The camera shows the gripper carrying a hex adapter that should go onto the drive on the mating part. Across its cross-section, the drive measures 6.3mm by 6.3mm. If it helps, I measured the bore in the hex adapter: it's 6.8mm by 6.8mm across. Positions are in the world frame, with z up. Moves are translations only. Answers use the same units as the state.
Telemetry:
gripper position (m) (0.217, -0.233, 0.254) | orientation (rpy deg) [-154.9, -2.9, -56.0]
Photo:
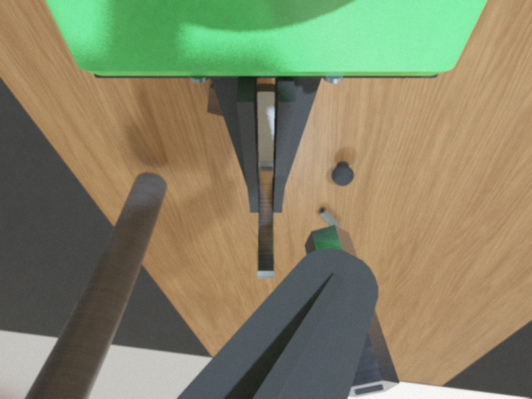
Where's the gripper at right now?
(0.217, -0.233, 0.254)
